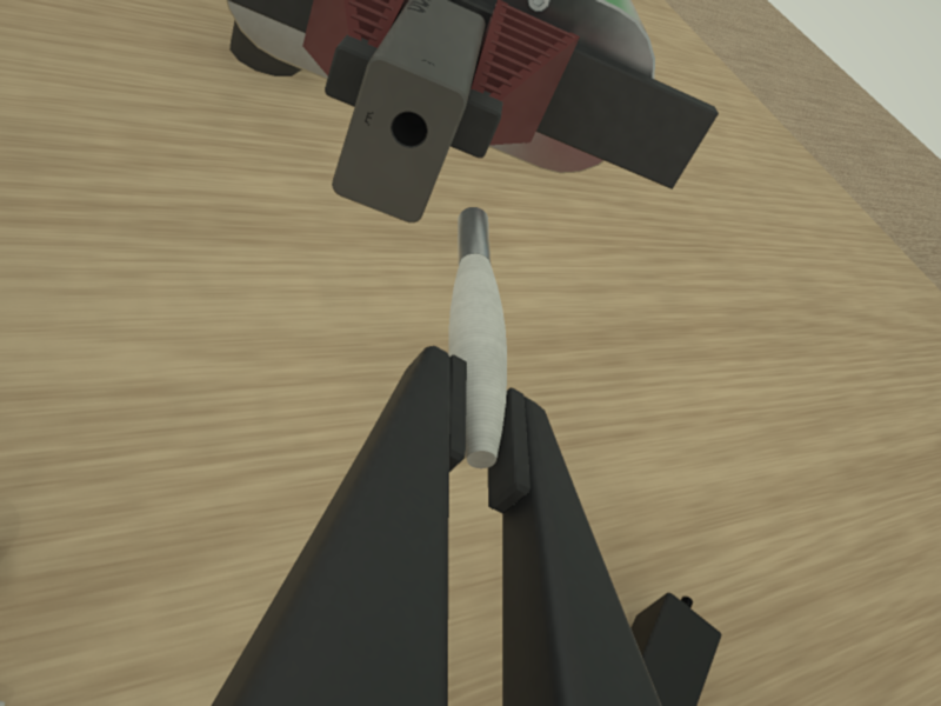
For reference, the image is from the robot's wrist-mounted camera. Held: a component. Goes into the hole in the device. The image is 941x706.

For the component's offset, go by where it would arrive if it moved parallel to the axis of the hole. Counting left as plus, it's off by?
-13.1 mm
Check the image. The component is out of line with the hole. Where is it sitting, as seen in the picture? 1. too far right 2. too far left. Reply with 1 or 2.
1
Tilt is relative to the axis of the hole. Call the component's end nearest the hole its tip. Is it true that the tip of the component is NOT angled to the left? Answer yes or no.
no
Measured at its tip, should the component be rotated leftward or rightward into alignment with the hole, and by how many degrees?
Rightward, 7°
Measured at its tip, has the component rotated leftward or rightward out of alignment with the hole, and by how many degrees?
Leftward, 7°
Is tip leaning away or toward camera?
toward
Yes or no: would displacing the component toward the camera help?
Yes
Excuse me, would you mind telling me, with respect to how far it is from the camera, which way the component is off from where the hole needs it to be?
Too far from the camera
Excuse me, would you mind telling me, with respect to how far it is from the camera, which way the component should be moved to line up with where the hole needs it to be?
Nearer the camera
